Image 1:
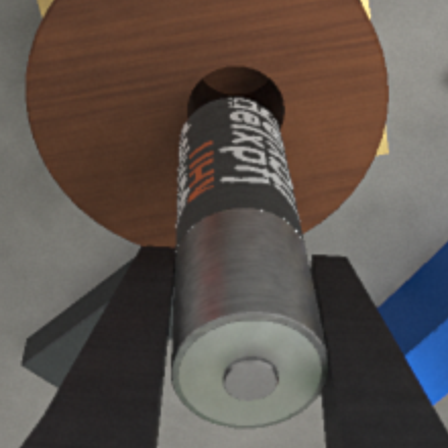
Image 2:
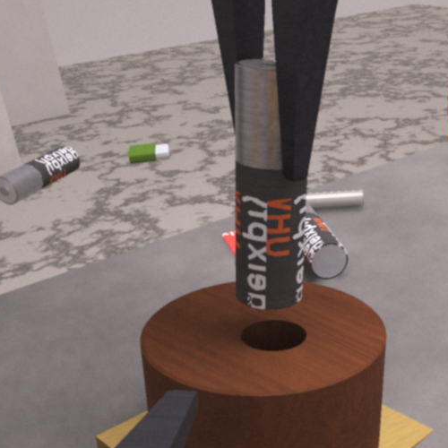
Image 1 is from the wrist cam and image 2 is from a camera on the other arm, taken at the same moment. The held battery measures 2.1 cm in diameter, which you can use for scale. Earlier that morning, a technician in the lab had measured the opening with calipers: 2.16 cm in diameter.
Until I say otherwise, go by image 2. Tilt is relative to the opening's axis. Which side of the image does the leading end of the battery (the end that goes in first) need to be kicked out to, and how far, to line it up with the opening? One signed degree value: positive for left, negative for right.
-2°
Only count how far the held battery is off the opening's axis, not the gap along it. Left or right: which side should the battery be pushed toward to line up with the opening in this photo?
right
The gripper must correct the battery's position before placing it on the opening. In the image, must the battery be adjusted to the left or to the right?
To the right
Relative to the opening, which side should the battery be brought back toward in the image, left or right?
Right
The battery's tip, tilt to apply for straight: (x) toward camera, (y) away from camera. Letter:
x
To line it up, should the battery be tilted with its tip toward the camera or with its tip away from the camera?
Tilt it 2° with its tip toward the camera.
